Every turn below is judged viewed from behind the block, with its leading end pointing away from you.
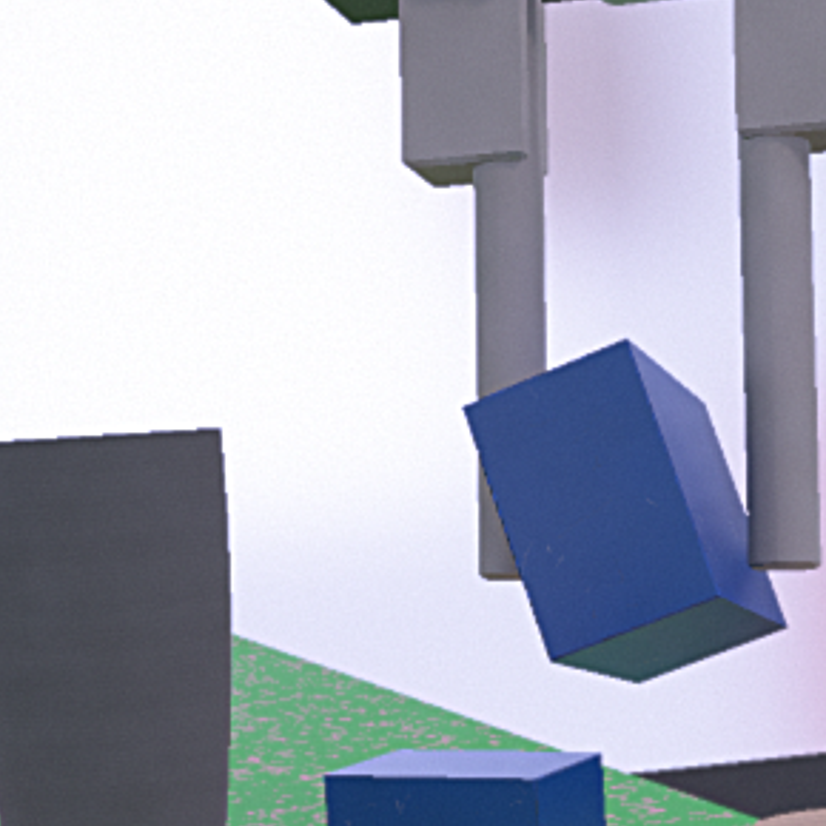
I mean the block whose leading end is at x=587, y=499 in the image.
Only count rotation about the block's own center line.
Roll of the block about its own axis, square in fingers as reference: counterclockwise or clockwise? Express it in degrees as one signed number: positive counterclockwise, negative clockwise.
-19
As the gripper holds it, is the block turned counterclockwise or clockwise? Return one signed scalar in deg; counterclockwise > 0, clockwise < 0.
-19
